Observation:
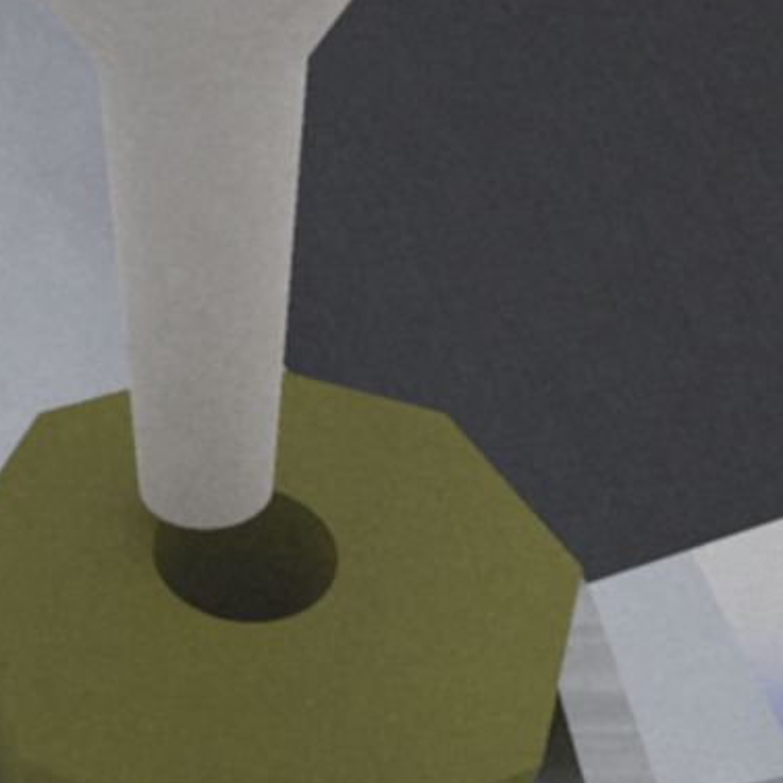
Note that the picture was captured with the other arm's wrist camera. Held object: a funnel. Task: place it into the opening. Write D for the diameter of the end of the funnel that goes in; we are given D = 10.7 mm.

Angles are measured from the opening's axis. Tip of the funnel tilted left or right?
Right
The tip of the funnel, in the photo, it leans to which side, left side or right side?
right
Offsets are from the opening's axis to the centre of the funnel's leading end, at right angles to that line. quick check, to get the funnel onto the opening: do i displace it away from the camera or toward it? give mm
toward the camera, 3.4 mm
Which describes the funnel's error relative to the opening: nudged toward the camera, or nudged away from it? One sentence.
It's nudged away from the camera.
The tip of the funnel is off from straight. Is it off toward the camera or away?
toward
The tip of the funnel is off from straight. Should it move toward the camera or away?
away
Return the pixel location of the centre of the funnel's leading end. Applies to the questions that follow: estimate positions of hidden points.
(205, 485)
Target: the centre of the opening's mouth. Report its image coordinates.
(244, 550)
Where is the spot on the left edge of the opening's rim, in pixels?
(152, 540)
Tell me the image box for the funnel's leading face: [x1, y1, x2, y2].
[140, 446, 272, 528]
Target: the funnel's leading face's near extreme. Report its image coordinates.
(199, 528)
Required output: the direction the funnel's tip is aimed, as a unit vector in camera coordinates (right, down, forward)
[0.07, 0.77, 0.64]
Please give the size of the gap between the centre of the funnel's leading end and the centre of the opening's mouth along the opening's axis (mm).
2.0
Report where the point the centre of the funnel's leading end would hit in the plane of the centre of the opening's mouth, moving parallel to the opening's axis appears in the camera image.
(203, 507)
